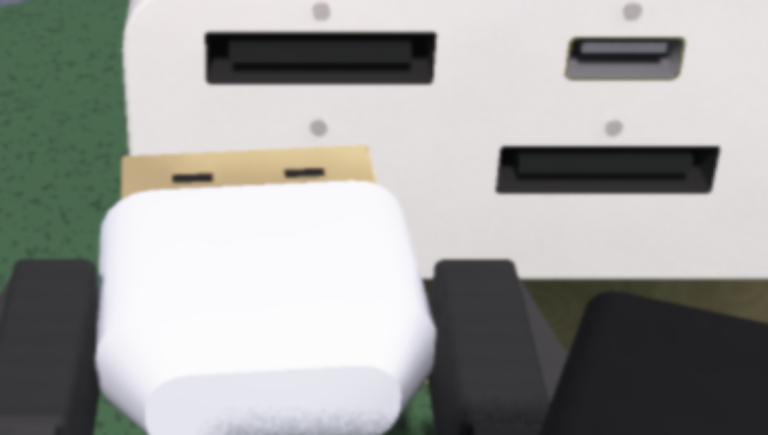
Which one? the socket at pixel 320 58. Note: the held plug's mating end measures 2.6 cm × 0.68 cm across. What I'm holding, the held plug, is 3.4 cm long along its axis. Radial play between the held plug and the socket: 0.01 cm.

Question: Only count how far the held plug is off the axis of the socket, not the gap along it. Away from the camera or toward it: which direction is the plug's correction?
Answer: Toward the camera.
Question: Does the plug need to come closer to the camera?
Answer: Yes.
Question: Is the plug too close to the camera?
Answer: No.
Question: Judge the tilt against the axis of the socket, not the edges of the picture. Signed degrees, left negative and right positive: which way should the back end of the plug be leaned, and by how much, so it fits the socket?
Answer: -4.7°
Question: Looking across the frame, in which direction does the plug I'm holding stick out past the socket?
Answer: To the left.
